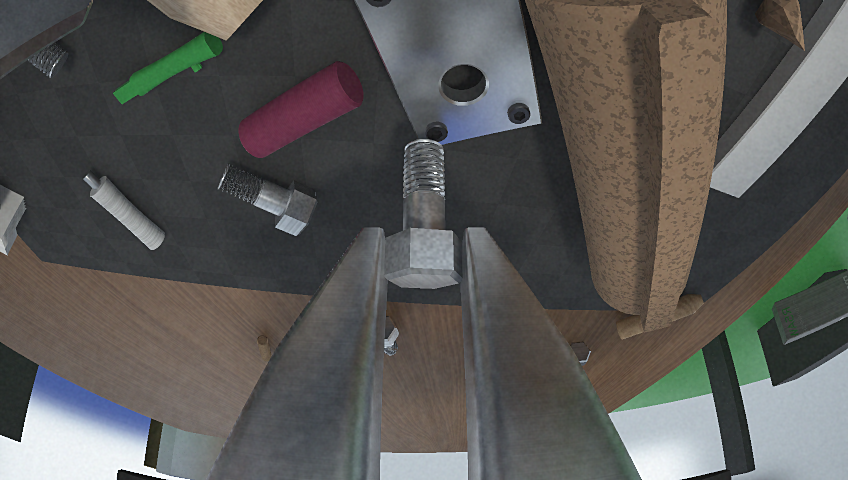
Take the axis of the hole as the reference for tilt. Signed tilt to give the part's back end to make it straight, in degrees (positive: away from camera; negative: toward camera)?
-16.7°
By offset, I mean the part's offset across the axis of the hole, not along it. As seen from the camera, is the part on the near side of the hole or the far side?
far
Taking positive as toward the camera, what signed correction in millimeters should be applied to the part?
+15.1 mm
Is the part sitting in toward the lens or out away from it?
out
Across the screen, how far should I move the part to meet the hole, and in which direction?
10.3 mm to the right
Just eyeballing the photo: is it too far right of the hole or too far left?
It's too far left.
